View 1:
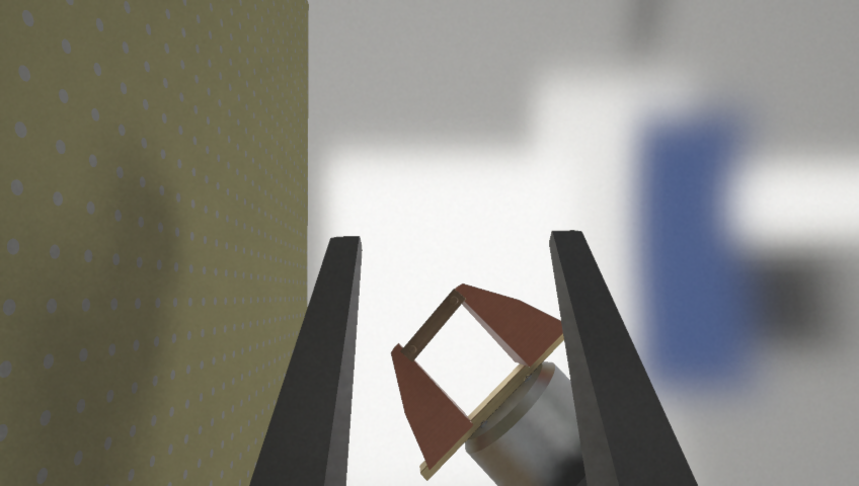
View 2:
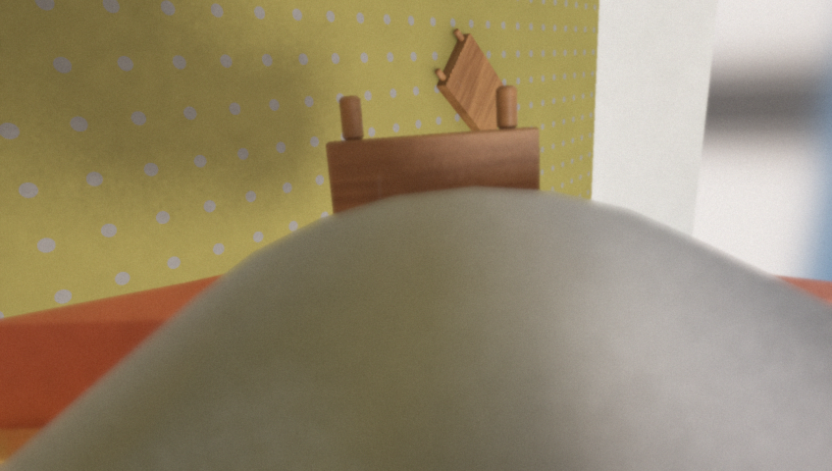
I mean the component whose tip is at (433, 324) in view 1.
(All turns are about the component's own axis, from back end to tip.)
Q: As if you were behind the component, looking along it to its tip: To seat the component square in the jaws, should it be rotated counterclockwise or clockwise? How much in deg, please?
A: Counterclockwise, 6°
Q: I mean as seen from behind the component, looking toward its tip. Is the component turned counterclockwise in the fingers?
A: No
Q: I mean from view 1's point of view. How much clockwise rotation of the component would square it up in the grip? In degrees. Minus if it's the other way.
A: +6
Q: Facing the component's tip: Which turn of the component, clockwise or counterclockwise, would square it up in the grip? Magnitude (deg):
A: Clockwise, 6°
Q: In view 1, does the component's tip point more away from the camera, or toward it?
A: Toward
